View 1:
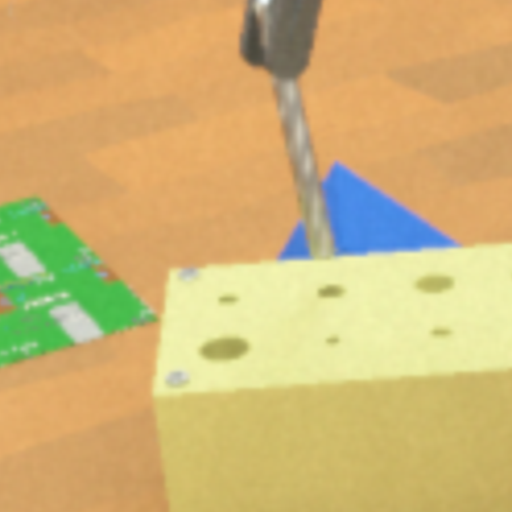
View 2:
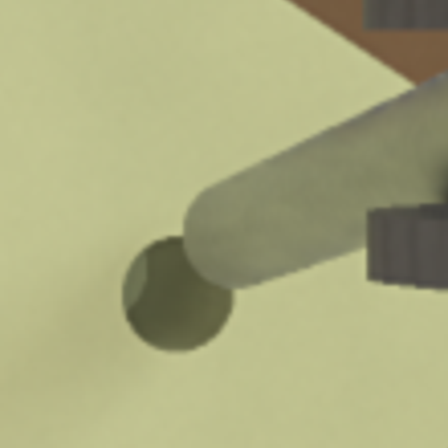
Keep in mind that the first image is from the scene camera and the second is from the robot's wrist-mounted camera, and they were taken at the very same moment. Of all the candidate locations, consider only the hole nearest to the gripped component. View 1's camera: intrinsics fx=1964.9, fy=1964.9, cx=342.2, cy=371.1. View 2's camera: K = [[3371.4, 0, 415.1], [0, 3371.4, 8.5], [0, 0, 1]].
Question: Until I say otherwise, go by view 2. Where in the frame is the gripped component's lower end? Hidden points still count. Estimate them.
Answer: (231, 235)

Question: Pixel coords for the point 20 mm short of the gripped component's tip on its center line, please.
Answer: (314, 201)

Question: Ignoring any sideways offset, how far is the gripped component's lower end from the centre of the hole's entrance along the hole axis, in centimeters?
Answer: 0.8 cm

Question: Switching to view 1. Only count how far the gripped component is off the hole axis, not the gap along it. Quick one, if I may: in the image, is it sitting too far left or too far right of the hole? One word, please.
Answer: left

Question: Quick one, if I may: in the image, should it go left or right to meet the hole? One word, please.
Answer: right

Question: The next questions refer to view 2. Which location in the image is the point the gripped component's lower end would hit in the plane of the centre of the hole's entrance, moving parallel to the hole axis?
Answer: (198, 228)

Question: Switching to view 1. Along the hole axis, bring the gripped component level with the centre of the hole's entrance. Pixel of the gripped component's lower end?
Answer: (326, 284)

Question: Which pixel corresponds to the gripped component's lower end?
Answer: (324, 257)

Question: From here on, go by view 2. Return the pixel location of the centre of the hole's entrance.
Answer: (178, 294)

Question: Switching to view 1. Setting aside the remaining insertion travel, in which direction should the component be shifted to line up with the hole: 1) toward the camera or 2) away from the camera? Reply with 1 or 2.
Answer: 1

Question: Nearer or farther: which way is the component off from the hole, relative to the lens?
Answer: Farther

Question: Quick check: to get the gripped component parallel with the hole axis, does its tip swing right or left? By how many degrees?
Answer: 7 degrees left

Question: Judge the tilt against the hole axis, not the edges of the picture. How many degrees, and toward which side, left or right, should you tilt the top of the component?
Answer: 7 degrees, right

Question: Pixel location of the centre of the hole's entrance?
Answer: (331, 291)

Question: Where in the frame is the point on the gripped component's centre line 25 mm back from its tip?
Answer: (303, 165)

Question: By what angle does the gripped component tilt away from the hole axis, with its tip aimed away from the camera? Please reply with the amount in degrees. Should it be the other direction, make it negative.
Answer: -7

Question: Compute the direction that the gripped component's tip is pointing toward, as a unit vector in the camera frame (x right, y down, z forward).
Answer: [0.20, 0.90, 0.38]

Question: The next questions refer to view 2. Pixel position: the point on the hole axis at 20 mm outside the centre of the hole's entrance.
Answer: (270, 322)
